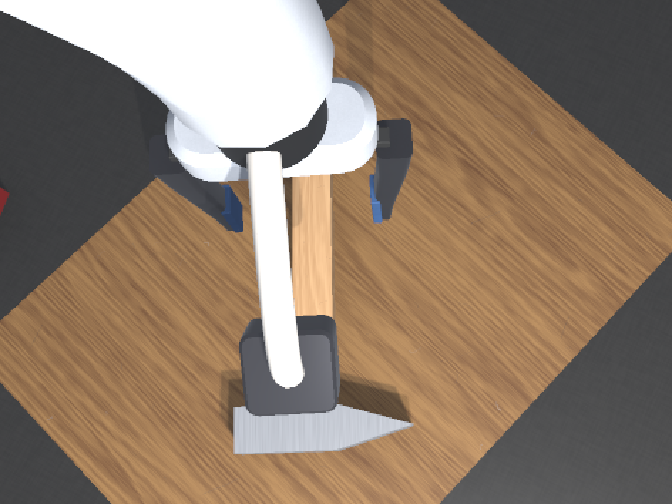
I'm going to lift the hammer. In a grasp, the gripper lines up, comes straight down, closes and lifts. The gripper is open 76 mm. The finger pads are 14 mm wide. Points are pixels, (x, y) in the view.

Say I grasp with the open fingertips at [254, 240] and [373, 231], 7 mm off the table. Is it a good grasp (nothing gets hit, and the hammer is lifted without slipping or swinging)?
No
